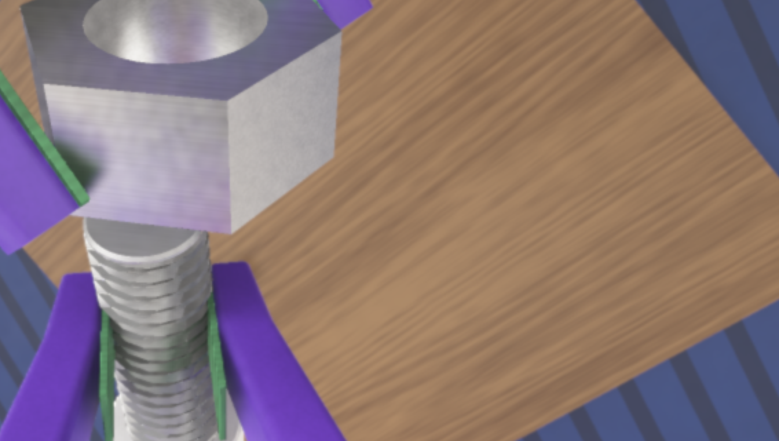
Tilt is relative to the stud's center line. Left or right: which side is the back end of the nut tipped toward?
Right
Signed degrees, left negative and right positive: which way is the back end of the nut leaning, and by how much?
+2°
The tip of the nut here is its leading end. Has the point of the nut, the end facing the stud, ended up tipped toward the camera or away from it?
Toward the camera
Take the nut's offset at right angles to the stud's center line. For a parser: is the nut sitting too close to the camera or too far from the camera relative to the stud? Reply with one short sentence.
It is too close to the camera.
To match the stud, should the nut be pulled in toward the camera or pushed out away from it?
Pushed out
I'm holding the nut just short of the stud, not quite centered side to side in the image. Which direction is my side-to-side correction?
Leftward.
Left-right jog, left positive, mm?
6.7 mm
